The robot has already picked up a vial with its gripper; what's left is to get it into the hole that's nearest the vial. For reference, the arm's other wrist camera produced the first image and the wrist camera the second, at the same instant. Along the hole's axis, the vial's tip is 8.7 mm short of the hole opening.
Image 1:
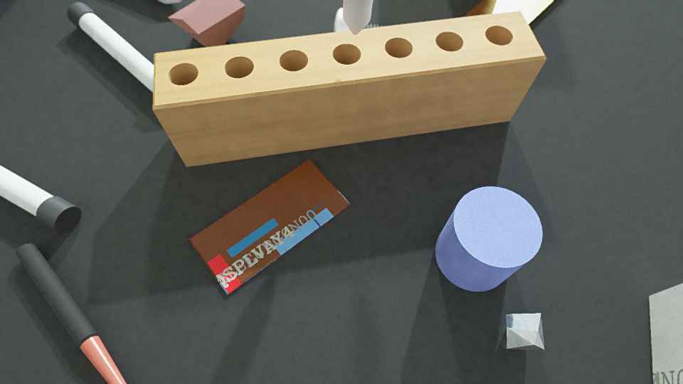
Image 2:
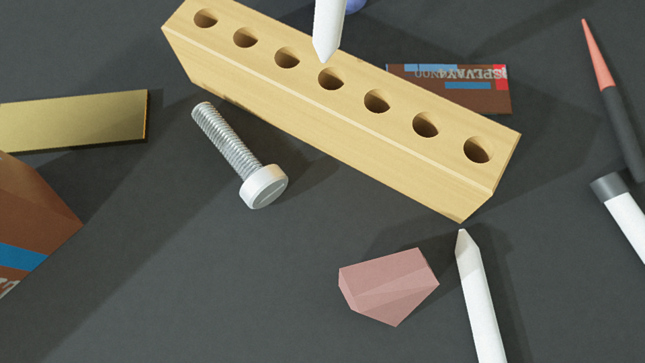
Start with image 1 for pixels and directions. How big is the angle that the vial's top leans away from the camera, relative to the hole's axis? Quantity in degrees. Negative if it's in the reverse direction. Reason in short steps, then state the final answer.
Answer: If it were straight, the vial would be seen about 48° from end-on
It's seen about 37° from end-on
Its top leans 48 - 37 = 11° toward the camera, so its bottom points away from the camera
Answer: -11

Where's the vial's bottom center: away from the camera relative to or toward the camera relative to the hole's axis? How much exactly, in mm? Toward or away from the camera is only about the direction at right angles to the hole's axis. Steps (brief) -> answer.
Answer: Image 1: bottom at (355, 32), hole at (346, 54)
Image 2: bottom at (323, 60), hole at (331, 78)
Let g be the gap along the axis, d the offset away from image 1's camera, and s the offset to the right in image 1
s ≈ 2.5 mm
In image 1 it looks 7.0 mm out along the axis: 0.71 g + 0.7 d - 0.01 s = 7.0
In image 2 it looks 5.8 mm out along the axis: 0.57 g - 0.59 d + 0.57 s = 5.8
Solving: g = 8.8 mm, d = 1.1 mm
Answer: 1.1 mm away
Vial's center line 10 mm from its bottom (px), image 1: (357, 11)
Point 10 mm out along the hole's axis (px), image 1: (347, 31)
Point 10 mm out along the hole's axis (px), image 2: (331, 60)
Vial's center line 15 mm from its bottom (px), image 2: (328, 23)
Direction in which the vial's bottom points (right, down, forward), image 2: [-0.09, 0.49, 0.87]
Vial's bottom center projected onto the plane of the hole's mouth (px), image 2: (324, 76)
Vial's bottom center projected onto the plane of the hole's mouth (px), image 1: (354, 52)

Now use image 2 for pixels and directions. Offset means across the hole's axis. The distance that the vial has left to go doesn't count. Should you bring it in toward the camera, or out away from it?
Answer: In toward the camera

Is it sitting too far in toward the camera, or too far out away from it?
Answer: Too far out away from it

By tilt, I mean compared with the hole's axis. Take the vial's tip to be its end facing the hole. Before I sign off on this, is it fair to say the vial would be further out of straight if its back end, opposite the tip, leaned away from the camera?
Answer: Yes

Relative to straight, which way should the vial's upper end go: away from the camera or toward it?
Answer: Its upper end should go toward the camera.

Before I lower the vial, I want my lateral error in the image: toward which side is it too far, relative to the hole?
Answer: The left.

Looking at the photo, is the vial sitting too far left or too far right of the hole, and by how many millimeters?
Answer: Too far left, 2.6 mm
